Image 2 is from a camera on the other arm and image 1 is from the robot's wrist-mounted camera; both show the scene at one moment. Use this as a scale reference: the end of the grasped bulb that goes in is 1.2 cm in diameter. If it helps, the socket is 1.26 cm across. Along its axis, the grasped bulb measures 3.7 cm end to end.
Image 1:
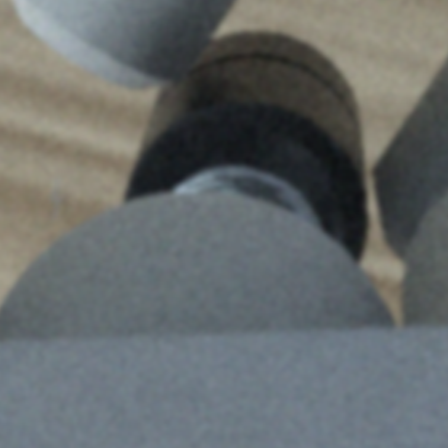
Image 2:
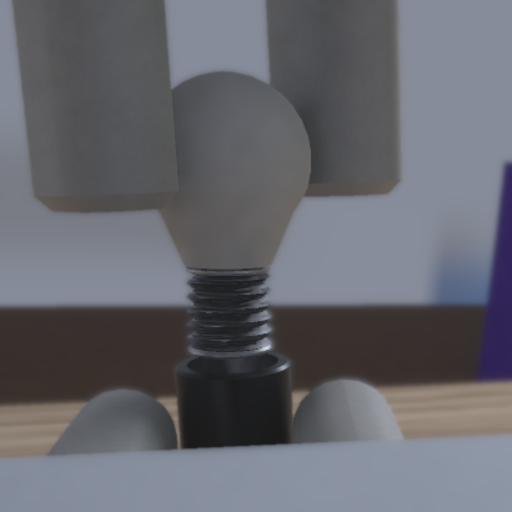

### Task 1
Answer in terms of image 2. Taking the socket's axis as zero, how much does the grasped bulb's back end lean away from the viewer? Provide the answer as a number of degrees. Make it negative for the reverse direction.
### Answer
1

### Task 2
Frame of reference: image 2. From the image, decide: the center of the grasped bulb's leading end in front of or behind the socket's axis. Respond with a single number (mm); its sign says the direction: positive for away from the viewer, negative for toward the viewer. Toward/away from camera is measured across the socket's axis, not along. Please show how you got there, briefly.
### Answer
Image 2: leading end at (229, 350), socket at (232, 362)
Image 1: leading end at (236, 253), socket at (245, 223)
Let g be the gap along the axis, d the offset away from image 2's camera, and s the offset to the right in image 2
s ≈ -0.3 mm
In image 2 it looks 1.6 mm out along the axis: 0.97 g + 0.24 d = 1.6
In image 1 it looks 2.0 mm out along the axis: 0.3 g + 0.88 d - 0.36 s = 2.0
Solving: g = 1.2 mm, d = 1.7 mm
Answer: 1.7

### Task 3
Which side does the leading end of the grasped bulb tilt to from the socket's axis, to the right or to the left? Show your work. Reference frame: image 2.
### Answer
Leading end at (229, 350)
30 mm back along its center line: (225, 128)
If it were straight, that would be at (217, 128)
The difference has a component of 8.6 px to the right
At about 7.64 px/mm, that's 8.6 / 7.64 = 1.1 mm
Its back end leans asin(1.1 / 30) = 2° that way, so its leading end points to the left
Answer: left
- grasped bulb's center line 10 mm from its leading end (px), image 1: (221, 307)
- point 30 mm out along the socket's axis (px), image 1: (223, 403)
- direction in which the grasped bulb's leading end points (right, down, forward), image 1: [-0.01, -0.19, 0.98]
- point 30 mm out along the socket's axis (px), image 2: (220, 137)
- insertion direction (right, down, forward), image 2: [0.03, 0.98, 0.21]
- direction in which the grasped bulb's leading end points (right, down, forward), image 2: [0.00, 0.98, 0.18]
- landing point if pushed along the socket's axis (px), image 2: (230, 359)
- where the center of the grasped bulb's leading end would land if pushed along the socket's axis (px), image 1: (236, 247)
